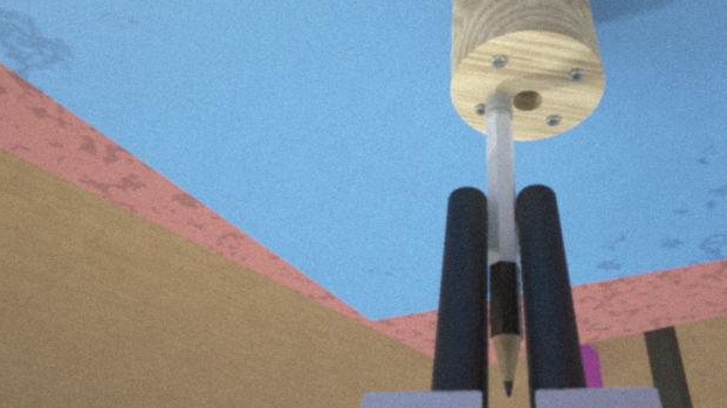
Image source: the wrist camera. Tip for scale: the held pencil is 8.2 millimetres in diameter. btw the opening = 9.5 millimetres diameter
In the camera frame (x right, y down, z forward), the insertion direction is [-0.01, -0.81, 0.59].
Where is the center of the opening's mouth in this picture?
[527, 101]
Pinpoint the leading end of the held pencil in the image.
[498, 99]
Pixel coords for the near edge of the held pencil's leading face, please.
[497, 92]
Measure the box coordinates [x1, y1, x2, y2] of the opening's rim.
[512, 90, 542, 111]
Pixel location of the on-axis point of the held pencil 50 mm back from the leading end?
[503, 245]
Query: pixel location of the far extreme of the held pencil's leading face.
[499, 105]
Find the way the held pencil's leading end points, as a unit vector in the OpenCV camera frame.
[-0.01, -0.83, 0.56]
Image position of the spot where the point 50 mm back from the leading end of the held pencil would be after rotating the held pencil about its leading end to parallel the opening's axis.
[505, 241]
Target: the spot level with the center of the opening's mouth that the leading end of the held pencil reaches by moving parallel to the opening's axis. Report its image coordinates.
[498, 92]
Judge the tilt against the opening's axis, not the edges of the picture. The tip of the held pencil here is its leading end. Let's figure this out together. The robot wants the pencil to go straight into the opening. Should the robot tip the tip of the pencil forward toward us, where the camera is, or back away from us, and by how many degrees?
Back away from us, 2 degrees.
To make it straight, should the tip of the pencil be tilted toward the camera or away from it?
The tip should be tilted 2° away from the camera.
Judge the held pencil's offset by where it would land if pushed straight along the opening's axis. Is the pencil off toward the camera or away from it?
toward
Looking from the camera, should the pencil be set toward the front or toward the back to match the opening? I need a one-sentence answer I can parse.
It should be set toward the back.
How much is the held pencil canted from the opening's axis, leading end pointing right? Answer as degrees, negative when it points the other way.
1
